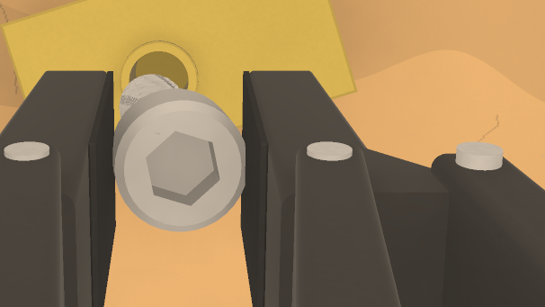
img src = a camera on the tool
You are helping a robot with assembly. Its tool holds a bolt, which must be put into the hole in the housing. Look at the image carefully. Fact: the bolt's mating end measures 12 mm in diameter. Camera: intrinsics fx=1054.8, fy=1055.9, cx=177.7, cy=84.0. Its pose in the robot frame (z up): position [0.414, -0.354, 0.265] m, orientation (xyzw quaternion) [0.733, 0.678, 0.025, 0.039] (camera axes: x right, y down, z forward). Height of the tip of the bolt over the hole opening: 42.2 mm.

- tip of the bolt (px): (150, 105)
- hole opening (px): (158, 80)
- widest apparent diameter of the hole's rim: 60 px
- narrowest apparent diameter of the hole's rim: 59 px
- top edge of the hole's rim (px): (158, 51)
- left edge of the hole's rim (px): (129, 80)
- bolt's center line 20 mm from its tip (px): (161, 126)
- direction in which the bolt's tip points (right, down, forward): [-0.12, -0.16, 0.98]
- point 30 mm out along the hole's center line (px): (153, 94)
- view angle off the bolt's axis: 11°
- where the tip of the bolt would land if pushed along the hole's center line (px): (158, 84)
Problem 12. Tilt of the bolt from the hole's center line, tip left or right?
left
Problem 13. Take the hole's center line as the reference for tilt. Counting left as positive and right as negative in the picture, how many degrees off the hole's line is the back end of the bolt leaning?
-8°
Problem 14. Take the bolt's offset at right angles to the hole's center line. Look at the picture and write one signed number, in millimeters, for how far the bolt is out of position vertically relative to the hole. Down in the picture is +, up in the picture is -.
+1 mm
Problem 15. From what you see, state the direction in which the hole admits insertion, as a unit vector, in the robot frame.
[0.00, 0.00, -1.00]
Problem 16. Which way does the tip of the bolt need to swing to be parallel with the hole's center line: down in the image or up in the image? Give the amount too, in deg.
4° down
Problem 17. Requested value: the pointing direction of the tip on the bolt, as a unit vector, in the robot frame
[-0.08, -0.13, -0.99]
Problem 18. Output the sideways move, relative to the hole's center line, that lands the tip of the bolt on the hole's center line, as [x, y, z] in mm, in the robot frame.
[-0.7, 0.0, 0.0]
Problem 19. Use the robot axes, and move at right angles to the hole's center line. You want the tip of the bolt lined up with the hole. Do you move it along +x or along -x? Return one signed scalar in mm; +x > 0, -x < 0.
-1
